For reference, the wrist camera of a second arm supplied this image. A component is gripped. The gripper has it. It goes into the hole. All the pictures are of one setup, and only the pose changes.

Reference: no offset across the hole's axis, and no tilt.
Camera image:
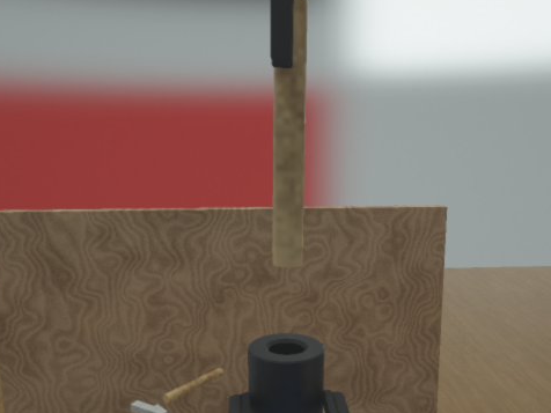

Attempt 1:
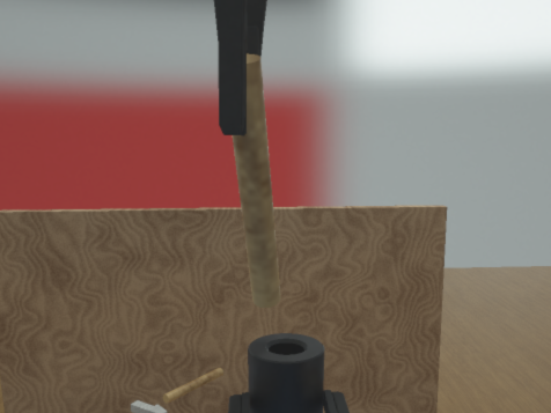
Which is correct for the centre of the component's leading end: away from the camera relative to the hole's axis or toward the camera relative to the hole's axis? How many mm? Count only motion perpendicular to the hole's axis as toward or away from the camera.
away, 8.6 mm

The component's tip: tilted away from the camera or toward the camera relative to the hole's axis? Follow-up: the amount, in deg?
away, 24°

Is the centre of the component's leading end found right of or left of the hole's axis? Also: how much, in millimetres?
left, 5.8 mm
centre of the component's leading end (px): (266, 298)
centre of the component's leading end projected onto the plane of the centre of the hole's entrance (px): (266, 335)
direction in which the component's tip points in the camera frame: [0.04, 0.82, 0.57]

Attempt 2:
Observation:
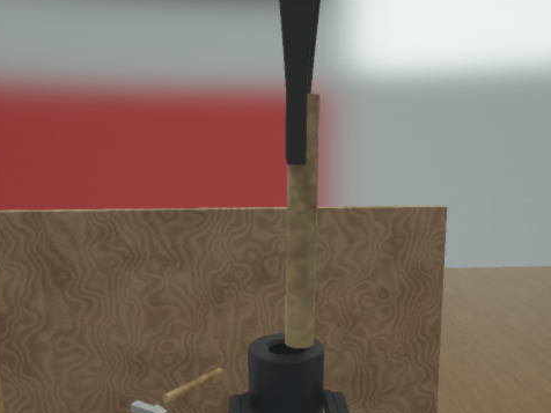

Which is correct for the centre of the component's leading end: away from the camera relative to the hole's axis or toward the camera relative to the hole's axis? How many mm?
away, 1.8 mm

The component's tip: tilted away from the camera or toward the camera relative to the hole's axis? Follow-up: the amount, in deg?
toward, 1°

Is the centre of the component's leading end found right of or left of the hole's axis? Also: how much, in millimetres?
right, 3.7 mm
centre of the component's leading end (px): (299, 342)
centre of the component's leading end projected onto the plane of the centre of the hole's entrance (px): (299, 344)
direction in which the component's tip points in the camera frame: [-0.02, 0.98, 0.17]

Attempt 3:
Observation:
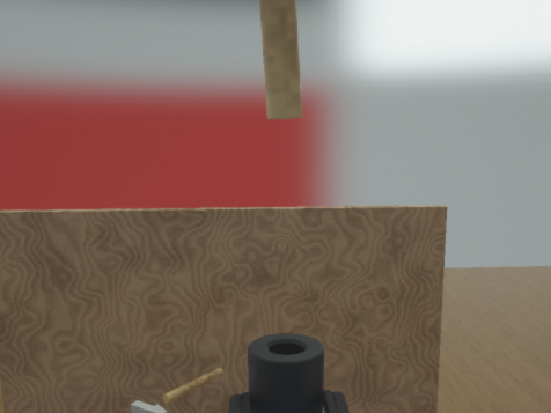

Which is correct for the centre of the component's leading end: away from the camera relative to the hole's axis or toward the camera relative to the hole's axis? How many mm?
toward, 12.4 mm

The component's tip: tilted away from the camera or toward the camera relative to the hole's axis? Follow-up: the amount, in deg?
0°

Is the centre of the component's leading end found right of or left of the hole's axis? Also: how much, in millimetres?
left, 1.1 mm
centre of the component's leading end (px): (284, 118)
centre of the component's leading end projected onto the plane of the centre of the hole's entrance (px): (282, 364)
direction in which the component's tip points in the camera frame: [0.06, 0.98, 0.20]

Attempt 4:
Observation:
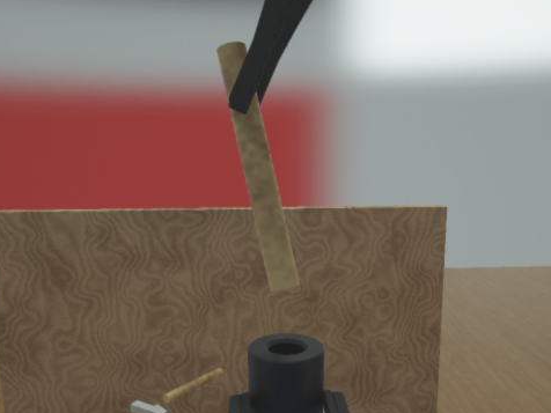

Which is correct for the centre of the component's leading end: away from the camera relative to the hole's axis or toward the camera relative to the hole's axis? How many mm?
away, 1.6 mm

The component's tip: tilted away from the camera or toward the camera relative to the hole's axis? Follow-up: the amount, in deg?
toward, 11°

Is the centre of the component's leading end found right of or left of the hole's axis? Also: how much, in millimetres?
left, 0.6 mm
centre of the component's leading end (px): (285, 287)
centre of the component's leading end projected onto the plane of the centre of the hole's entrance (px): (284, 344)
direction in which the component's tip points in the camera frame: [0.22, 0.98, 0.01]

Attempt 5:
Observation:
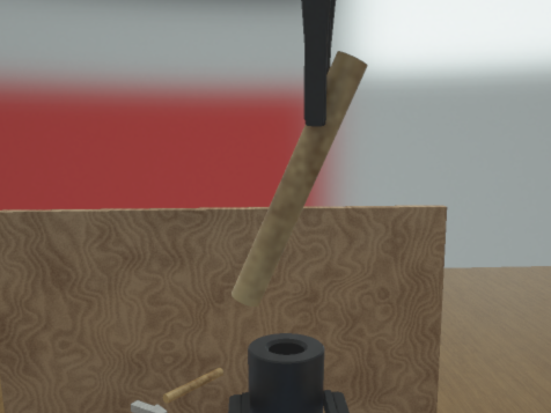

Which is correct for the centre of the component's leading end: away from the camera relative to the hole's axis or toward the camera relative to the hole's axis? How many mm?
toward, 0.6 mm

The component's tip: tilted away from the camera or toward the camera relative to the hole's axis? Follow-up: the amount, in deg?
away, 4°

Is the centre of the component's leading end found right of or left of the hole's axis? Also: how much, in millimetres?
left, 11.5 mm
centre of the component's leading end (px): (245, 299)
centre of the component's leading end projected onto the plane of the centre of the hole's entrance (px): (245, 347)
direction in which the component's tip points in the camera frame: [-0.41, 0.89, 0.21]

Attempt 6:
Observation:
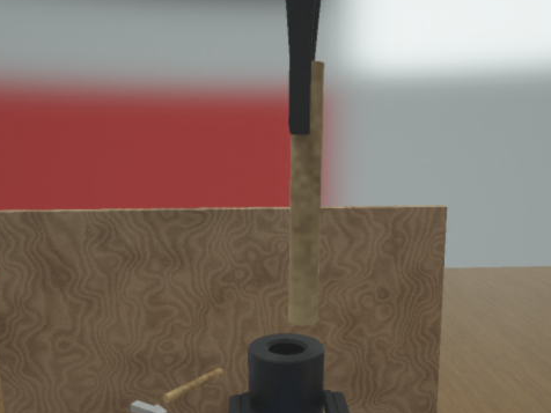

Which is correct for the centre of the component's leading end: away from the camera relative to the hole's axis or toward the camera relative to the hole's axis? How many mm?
toward, 0.4 mm

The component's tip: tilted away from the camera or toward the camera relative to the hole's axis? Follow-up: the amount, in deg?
0°

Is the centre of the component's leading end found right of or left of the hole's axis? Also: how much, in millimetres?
right, 4.6 mm
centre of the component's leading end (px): (303, 320)
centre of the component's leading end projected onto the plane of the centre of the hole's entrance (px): (302, 347)
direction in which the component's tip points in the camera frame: [-0.02, 0.98, 0.19]

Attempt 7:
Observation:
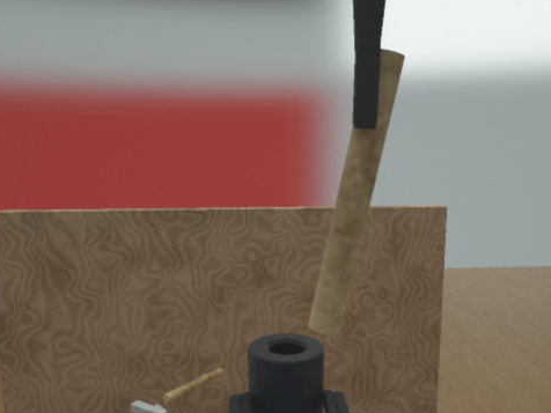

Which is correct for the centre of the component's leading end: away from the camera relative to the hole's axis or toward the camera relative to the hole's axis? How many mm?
toward, 11.4 mm

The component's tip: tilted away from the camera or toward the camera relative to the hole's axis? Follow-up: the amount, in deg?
0°

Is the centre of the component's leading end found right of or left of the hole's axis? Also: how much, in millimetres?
right, 10.0 mm
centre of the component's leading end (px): (323, 328)
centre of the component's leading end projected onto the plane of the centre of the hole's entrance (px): (322, 364)
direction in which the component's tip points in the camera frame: [-0.21, 0.96, 0.19]
